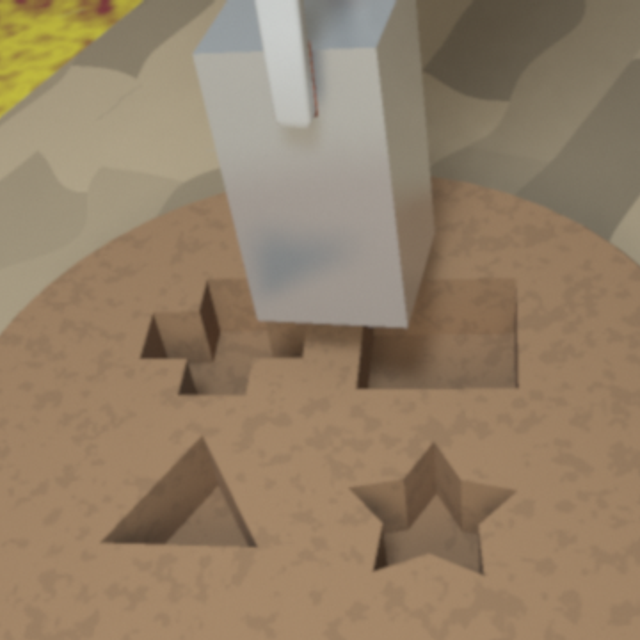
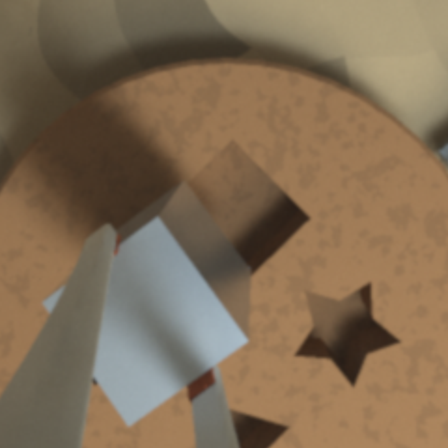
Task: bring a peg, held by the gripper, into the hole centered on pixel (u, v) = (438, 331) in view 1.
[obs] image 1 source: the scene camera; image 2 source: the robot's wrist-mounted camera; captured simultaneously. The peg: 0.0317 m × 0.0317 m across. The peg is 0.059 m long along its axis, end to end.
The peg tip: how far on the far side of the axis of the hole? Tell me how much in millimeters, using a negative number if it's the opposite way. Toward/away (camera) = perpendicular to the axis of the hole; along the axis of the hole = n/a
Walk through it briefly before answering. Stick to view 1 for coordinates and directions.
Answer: Tip at (348, 275), hole at (438, 331)
Gap along the axis ≈ 11.7 mm
Pushed straight in, it lands at (353, 314)
Its miss has a component of 24.8 px farther from the camera
Scale that way ≈ 3.21 px/mm
Offset = 24.8 / 3.21 = 7.7 mm
=> 7.7

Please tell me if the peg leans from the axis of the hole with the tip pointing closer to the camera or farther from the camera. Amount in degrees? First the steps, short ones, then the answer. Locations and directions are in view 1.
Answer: If it were straight, the peg would be seen about 49° from end-on
It's seen about 53° from end-on
Its back end leans 53 - 49 = 4° farther from the camera, so its tip points closer to the camera
=> Closer, 4 degrees

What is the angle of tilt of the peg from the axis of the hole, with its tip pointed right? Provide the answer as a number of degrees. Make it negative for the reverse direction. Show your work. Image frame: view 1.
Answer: Tip at (348, 275)
50 mm back along its center line: (313, 55)
If it were straight, that would be at (321, 63)
The difference has a component of 8.0 px left
At about 5.6 px/mm, that's 8.0 / 5.6 = 1.4 mm
Its back end leans asin(1.4 / 50) = 2° that way, so its tip points right
=> 2

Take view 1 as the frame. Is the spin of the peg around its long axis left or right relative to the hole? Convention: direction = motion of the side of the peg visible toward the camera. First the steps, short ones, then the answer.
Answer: Across its tip, its midline runs from (278, 273) to (421, 277)
Matched to the hole, that would run from (276, 279) to (422, 271)
So it's rolled about 8° left
=> Left
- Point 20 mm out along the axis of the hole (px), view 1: (435, 260)
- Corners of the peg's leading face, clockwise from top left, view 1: (296, 229), (434, 232), (407, 327), (257, 320)
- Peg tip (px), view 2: (173, 257)
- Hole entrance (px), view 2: (232, 217)
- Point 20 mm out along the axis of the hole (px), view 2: (235, 231)
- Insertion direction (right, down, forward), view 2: [0.06, 0.02, 1.00]
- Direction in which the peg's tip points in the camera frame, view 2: [0.13, 0.04, 0.99]
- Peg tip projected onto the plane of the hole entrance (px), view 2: (174, 247)
